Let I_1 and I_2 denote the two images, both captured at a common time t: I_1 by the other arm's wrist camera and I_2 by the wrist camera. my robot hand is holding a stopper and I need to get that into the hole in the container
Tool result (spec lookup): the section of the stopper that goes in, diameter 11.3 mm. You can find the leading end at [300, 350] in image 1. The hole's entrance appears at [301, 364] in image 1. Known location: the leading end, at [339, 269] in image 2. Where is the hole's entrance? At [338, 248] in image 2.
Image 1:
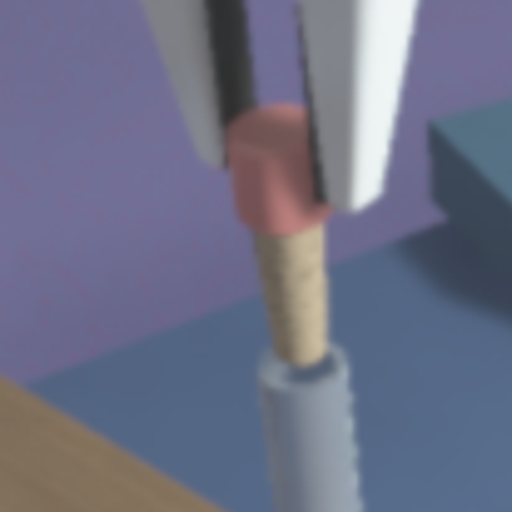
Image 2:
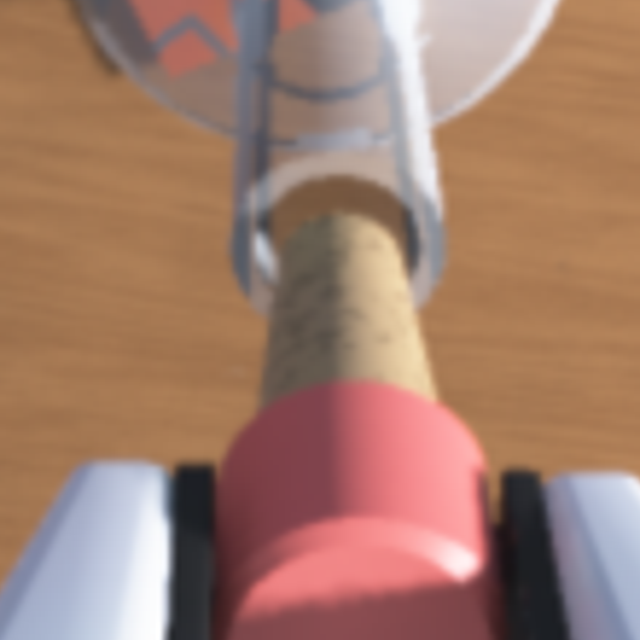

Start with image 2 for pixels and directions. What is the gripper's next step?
It's lined up and straight, so push it straight in.
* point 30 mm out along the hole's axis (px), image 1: [284, 212]
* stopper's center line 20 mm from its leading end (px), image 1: [289, 249]
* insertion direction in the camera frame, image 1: [0.02, 0.75, 0.66]
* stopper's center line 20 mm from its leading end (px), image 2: [347, 423]
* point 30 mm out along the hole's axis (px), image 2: [351, 489]
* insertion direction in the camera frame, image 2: [0.01, -0.46, 0.89]
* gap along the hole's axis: 3 mm
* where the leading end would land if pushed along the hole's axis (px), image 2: [338, 249]
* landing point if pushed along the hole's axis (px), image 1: [301, 364]
